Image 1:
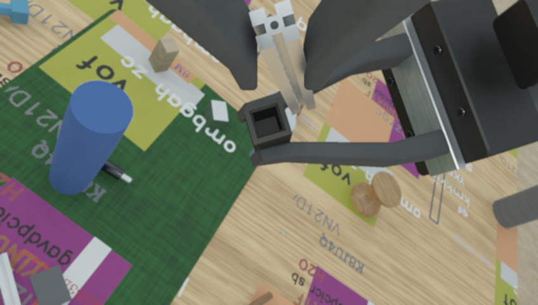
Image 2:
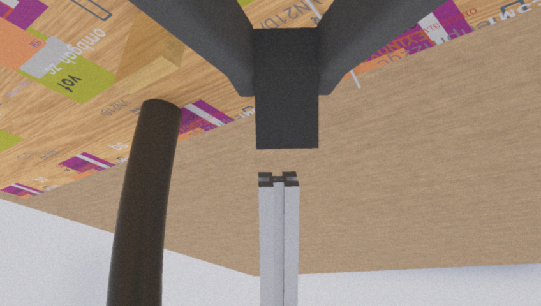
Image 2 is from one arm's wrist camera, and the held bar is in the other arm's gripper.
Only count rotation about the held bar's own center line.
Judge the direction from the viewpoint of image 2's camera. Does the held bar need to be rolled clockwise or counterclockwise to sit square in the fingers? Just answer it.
counterclockwise
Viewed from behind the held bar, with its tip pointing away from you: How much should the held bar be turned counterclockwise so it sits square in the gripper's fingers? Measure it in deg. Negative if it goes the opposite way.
-15
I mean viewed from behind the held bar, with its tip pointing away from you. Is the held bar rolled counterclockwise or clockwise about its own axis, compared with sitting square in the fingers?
counterclockwise
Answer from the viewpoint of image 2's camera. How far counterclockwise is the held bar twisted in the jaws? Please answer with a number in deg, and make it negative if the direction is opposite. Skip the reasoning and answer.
-15
